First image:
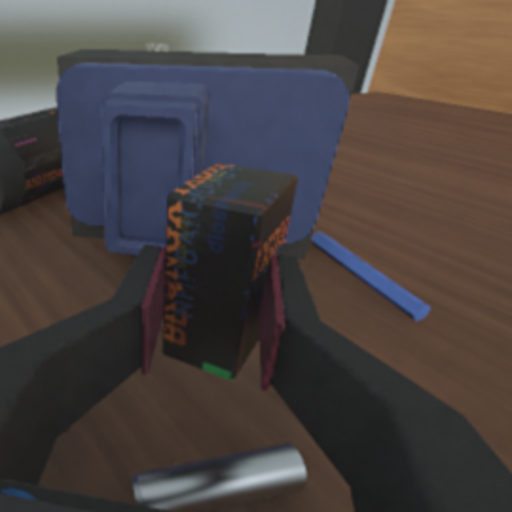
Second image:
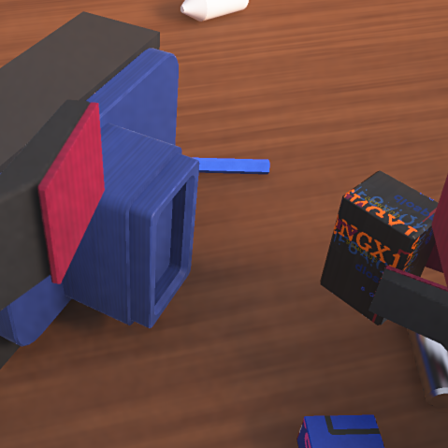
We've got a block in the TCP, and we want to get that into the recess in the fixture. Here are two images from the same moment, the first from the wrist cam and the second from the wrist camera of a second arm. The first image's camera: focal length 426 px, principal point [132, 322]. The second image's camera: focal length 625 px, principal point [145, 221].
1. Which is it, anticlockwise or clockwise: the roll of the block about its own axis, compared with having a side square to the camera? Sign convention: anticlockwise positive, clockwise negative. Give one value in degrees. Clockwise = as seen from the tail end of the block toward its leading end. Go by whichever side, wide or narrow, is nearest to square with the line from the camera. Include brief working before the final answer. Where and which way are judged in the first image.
Across its leading end, its midline runs from [211, 243] to [278, 260]
Square to the camera, that would run from [217, 228] to [269, 274]
So it's rolled about 30° anticlockwise
Answer: 30

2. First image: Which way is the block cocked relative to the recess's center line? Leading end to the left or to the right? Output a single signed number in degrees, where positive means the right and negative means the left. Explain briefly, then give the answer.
Leading end at [243, 251]
20 mm back along its center line: [211, 286]
If it were straight, that would be at [242, 293]
The difference has a component of 31.1 px to the left
At about 4.56 px/mm, that's 31.1 / 4.56 = 6.8 mm
Its tail end leans asin(6.8 / 20) = 20° that way, so its leading end points to the right
Answer: 20

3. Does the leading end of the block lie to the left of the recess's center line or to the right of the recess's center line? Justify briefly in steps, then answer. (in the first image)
Leading end at [243, 251], recess at [145, 188]
Gap along the axis ≈ 47.7 mm
Pushed straight in, it lands at [244, 187]
Its miss has a component of 94.3 px to the right
Scale that way ≈ 2.85 px/mm
Offset = 94.3 / 2.85 = 33.1 mm
Answer: right

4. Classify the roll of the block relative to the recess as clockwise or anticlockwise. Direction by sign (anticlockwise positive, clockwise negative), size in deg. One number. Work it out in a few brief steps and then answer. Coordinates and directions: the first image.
Across its leading end, its midline runs from [211, 243] to [278, 260]
Matched to the recess, that would run from [211, 243] to [277, 260]
So it's rolled about 1° anticlockwise
Answer: 1

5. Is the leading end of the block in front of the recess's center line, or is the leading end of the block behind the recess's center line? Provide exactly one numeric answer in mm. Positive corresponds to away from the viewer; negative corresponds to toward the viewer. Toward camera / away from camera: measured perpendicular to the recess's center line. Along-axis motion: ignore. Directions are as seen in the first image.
-9.2

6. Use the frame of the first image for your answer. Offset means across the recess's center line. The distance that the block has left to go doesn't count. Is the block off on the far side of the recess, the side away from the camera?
No

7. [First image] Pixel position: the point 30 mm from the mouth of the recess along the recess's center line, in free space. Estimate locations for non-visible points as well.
[127, 222]

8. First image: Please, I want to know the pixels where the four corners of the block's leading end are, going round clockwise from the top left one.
[219, 165], [295, 177], [264, 325], [204, 307]

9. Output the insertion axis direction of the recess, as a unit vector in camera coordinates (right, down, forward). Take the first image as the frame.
[0.21, -0.59, 0.78]

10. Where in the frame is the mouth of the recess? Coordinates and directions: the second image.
[174, 248]

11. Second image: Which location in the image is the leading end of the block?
[347, 229]

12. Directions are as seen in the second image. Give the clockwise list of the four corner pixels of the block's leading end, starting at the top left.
[342, 195], [377, 171], [350, 257], [319, 281]

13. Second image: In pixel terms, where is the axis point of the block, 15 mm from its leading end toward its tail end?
[385, 253]

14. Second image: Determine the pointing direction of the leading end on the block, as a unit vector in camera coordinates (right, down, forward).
[-0.65, -0.52, 0.56]

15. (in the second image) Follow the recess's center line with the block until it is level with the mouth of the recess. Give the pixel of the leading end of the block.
[218, 183]

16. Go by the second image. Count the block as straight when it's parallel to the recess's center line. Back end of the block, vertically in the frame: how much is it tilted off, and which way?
14°, down

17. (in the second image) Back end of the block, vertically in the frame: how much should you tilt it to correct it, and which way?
14°, up

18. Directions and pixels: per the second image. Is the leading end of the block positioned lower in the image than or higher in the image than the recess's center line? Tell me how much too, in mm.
26.4 mm higher

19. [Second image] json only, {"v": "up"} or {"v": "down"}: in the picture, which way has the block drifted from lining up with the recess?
{"v": "up"}
